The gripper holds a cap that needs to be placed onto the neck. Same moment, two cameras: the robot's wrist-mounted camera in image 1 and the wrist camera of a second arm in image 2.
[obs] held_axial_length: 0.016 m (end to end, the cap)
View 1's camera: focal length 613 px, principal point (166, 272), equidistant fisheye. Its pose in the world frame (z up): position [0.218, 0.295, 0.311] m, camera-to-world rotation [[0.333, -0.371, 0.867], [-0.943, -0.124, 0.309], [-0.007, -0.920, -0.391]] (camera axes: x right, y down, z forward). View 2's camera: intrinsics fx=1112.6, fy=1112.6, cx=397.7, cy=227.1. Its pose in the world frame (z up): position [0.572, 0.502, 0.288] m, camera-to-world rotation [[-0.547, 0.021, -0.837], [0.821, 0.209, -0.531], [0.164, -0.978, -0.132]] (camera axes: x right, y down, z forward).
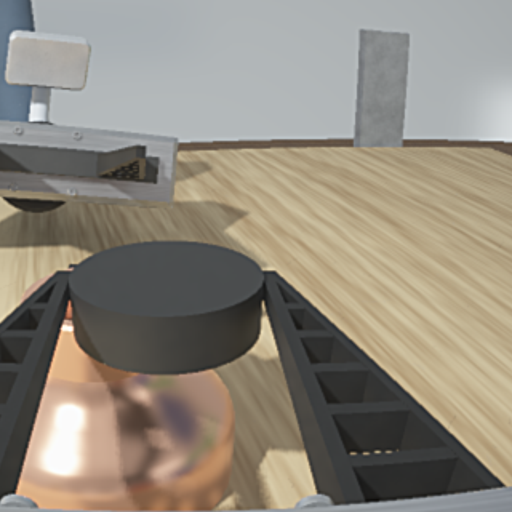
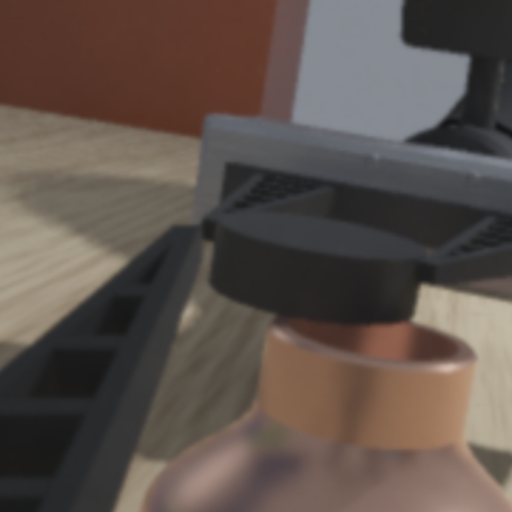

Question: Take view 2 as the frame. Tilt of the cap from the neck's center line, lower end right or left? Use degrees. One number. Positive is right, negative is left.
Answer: 0
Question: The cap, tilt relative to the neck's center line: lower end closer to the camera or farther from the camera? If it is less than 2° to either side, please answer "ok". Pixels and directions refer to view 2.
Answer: ok
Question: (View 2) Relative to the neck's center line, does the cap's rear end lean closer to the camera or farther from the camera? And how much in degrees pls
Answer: closer, 1°
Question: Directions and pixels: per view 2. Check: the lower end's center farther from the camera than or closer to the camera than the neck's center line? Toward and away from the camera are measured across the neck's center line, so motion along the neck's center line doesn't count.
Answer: farther
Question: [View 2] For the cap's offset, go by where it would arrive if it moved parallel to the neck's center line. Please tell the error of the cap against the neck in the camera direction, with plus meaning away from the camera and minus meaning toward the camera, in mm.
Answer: +27.7 mm
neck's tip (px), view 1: (95, 293)
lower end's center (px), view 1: (167, 326)
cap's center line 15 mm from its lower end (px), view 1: (166, 275)
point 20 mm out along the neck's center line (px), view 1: (91, 231)
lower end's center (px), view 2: (312, 296)
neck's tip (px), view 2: (374, 335)
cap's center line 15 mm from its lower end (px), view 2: (322, 236)
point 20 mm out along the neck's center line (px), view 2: (388, 246)
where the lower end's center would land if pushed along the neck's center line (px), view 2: (312, 298)
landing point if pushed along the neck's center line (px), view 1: (167, 327)
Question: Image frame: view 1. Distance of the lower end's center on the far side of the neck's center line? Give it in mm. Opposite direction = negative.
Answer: -24.3
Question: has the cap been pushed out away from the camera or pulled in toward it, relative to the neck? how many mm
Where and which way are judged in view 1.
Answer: pulled in toward the camera, 24.3 mm
